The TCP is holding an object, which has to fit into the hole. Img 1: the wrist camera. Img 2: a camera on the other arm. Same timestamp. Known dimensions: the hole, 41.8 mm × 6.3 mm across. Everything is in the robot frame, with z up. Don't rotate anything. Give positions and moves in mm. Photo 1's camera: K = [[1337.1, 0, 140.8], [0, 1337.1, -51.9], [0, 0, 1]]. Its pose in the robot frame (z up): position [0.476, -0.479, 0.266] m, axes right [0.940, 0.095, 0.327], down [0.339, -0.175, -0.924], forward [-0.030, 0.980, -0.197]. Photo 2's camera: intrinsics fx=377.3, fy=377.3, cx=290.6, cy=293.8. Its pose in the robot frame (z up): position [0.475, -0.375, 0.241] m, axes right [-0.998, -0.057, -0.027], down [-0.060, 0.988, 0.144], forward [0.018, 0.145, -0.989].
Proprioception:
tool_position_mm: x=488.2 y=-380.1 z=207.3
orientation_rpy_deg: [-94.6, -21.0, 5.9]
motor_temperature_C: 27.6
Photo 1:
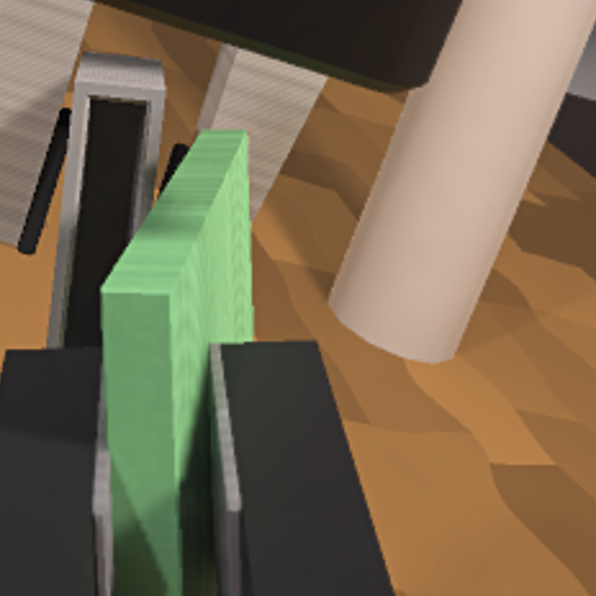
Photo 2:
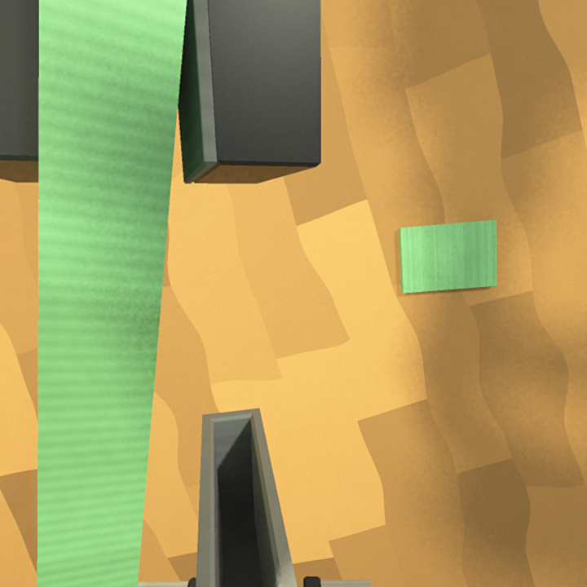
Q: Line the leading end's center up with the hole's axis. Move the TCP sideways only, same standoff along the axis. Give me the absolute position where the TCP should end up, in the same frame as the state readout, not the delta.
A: x=473.7 y=-381.3 z=204.7
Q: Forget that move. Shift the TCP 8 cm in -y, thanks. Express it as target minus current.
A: x=0.0 y=-80.0 z=0.0
